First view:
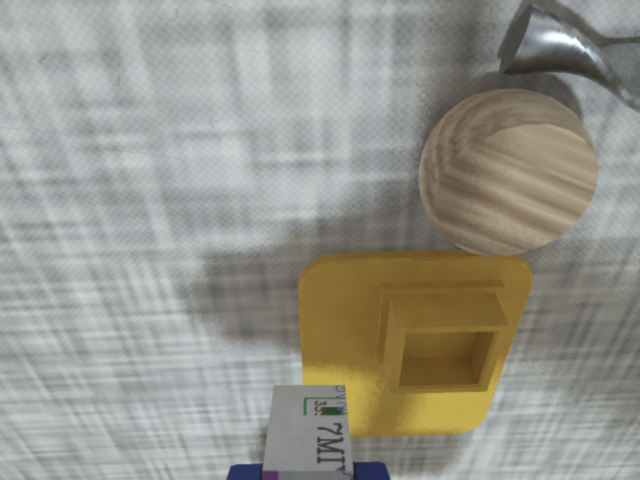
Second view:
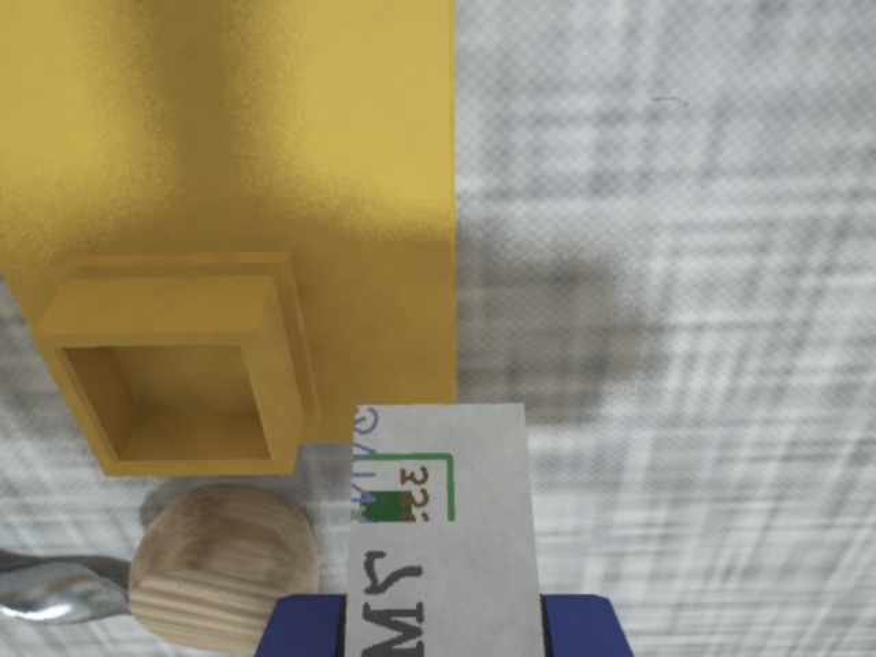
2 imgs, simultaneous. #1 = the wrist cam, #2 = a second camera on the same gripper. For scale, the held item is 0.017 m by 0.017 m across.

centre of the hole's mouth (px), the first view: (444, 362)
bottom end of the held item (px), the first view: (309, 414)
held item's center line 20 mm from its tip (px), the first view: (308, 475)
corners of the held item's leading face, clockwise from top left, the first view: (273, 384), (344, 384), (343, 443), (275, 443)
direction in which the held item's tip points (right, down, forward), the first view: [-0.01, -0.30, 0.95]
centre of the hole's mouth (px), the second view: (173, 411)
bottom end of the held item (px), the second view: (439, 432)
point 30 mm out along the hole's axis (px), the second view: (82, 642)
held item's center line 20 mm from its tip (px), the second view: (442, 628)
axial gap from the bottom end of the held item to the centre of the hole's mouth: 9.8 mm
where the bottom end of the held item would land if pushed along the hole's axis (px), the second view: (439, 371)
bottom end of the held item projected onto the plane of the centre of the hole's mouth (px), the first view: (309, 380)
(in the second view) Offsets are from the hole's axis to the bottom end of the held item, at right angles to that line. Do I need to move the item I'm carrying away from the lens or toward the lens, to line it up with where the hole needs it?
I need to move it away from the lens.
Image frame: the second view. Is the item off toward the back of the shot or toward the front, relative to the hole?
Toward the front
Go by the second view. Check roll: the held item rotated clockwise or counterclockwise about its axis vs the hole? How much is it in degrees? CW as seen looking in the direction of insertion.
clockwise, 1.3°
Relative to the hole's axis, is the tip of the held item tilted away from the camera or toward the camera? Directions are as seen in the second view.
toward
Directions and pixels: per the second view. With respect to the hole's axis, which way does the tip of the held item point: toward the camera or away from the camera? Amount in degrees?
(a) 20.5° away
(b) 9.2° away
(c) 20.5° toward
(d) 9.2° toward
c
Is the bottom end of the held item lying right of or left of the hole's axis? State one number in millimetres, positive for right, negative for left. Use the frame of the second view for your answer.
31.1
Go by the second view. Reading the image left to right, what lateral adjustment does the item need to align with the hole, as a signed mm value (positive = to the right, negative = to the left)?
-31.1 mm
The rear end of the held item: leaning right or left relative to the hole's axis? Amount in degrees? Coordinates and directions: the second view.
right, 6.4°
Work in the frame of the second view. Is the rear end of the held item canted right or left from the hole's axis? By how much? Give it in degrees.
right, 6.4°
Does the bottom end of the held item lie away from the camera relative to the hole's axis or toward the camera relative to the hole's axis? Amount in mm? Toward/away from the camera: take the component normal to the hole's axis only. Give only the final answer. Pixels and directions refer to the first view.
away, 1.5 mm
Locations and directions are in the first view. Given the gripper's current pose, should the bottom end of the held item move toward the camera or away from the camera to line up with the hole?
toward
